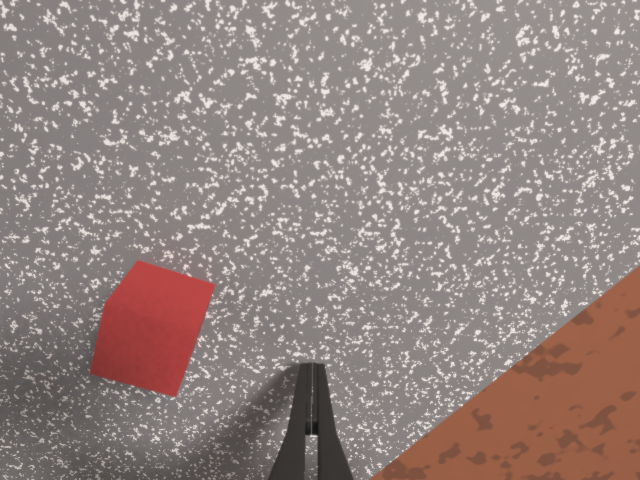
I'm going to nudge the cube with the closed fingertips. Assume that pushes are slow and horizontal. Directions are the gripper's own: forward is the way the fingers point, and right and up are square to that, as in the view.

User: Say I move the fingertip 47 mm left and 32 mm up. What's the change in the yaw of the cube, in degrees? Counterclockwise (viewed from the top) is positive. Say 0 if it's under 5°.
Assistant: 42

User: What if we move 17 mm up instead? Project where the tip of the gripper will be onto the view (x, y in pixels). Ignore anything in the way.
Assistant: [312, 328]

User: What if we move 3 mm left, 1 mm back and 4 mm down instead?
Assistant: [304, 379]
